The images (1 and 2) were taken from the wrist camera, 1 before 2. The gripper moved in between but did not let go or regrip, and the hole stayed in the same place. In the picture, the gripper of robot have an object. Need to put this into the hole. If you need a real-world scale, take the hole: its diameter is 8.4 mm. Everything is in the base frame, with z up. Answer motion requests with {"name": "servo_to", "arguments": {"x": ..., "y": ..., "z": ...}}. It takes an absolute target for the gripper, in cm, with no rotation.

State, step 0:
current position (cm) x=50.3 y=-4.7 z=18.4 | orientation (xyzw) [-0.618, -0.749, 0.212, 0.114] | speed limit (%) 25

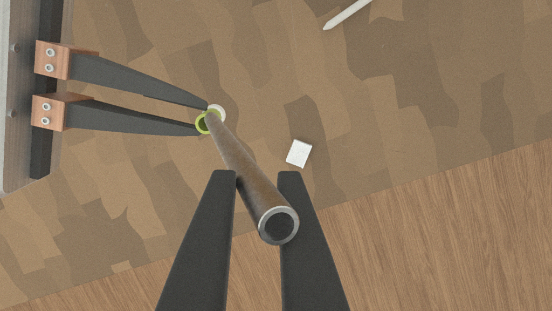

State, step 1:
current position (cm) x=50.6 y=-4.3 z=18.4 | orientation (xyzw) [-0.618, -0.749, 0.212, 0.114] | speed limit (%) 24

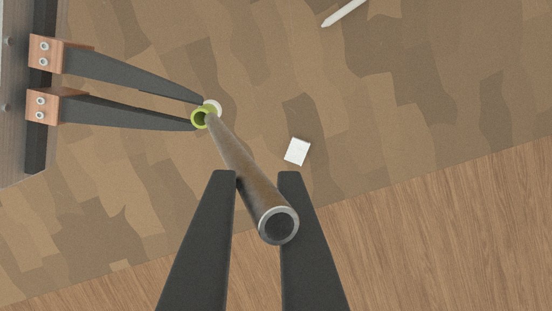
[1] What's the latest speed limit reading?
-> 24%
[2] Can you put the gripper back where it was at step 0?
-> {"name": "servo_to", "arguments": {"x": 50.3, "y": -4.7, "z": 18.4}}
